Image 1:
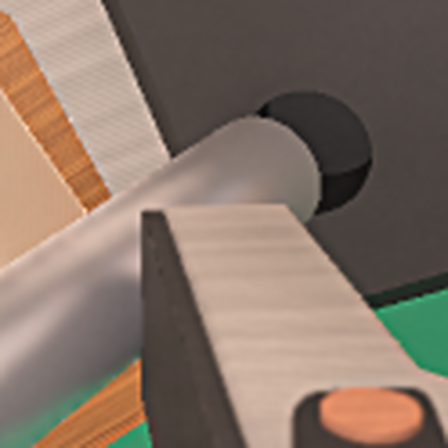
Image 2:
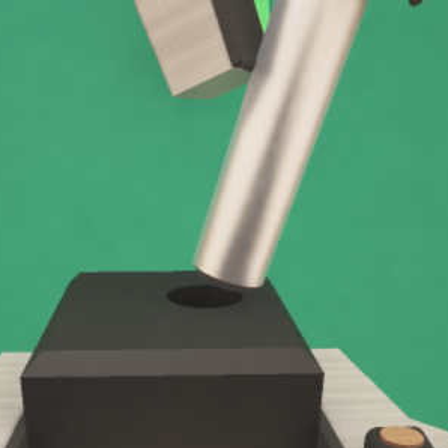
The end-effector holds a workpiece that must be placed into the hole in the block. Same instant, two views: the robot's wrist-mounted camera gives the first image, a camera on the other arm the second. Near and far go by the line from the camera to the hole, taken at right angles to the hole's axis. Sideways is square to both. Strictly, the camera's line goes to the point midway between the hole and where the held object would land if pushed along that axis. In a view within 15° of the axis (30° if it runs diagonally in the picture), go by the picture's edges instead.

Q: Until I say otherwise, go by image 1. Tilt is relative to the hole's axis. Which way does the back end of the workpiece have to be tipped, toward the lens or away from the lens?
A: Toward the lens

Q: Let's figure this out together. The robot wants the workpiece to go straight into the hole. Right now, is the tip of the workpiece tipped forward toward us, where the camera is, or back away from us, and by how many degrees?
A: Forward toward us, 12 degrees.

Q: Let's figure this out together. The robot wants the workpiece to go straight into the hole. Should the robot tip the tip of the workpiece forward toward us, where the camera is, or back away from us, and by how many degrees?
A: Back away from us, 12 degrees.

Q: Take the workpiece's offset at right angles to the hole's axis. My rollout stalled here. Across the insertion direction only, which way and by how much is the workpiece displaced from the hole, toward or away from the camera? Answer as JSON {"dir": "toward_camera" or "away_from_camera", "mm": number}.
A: {"dir": "away_from_camera", "mm": 2.4}

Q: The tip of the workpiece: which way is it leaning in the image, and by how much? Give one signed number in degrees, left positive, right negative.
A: -12°

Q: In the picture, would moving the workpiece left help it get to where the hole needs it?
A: No

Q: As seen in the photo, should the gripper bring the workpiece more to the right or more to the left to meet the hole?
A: It should bring it more to the right.

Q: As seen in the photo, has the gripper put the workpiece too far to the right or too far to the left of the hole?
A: It has put it too far to the left.
